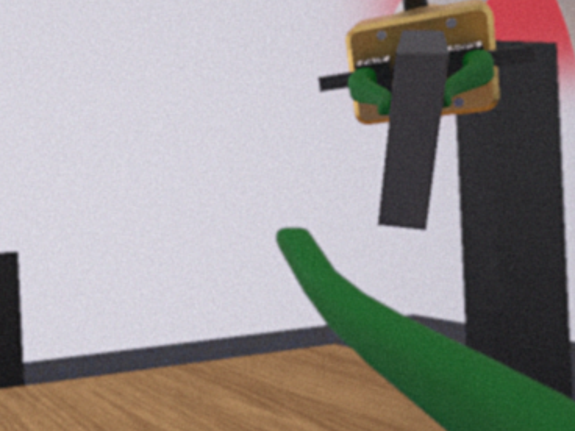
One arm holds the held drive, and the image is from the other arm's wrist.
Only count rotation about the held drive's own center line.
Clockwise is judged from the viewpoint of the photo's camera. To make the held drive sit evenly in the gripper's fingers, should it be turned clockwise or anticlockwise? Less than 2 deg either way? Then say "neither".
anticlockwise

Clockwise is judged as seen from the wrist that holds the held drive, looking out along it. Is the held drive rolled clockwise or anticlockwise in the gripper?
anticlockwise

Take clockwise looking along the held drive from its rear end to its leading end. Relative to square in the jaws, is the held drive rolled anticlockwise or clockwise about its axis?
anticlockwise

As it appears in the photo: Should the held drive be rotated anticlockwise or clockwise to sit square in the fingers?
anticlockwise

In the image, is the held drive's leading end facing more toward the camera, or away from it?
toward
